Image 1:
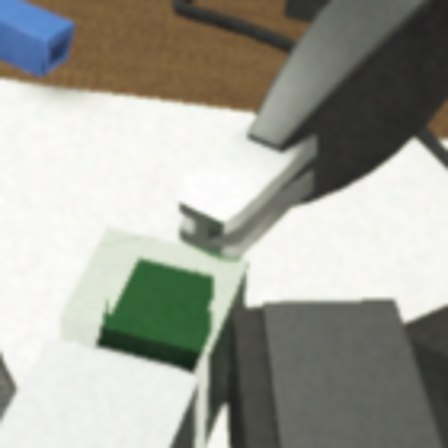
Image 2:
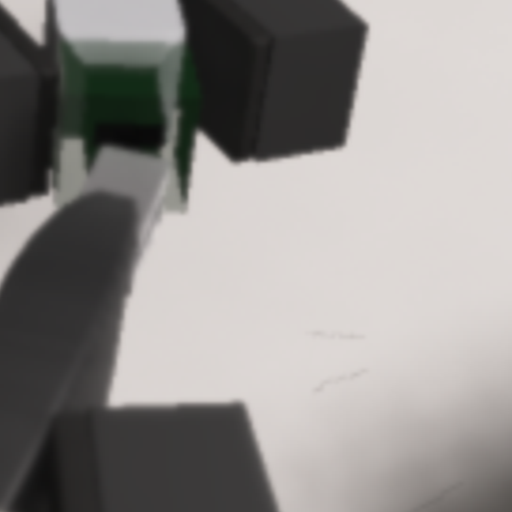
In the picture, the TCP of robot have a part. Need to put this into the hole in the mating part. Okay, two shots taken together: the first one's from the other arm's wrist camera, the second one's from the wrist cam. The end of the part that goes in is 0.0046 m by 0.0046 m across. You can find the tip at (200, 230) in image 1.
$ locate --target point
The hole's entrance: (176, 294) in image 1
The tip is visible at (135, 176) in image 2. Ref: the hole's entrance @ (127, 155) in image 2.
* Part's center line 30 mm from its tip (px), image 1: (428, 19)
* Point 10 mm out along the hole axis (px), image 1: (222, 195)
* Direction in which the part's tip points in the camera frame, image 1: [-0.62, 0.54, -0.57]
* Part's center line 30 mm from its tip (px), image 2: (13, 451)
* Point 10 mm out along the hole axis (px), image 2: (140, 233)
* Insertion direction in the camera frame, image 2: [0.00, -0.58, 0.81]
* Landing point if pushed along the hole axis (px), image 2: (128, 139)
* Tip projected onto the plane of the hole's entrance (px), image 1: (176, 281)
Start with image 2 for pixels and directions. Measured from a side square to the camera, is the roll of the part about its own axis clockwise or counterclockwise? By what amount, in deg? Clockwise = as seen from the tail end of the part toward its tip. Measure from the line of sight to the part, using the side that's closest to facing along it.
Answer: Counterclockwise, 13 degrees
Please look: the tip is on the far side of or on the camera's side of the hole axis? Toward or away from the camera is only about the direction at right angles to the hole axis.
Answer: Camera's side
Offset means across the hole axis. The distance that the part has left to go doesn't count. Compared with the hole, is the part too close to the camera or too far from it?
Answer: Too close
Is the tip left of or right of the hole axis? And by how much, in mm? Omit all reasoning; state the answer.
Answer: Right, 0.3 mm
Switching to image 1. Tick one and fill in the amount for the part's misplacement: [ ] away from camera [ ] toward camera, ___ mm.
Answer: Toward camera, 1.2 mm
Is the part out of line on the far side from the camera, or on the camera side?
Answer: On the camera side, 1.2 mm.
